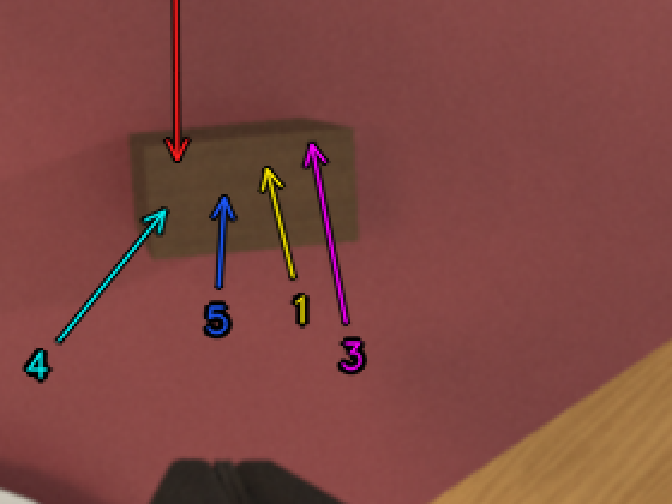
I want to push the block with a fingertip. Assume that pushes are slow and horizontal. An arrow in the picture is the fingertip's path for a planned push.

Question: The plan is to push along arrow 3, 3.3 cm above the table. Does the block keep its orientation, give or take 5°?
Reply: No.
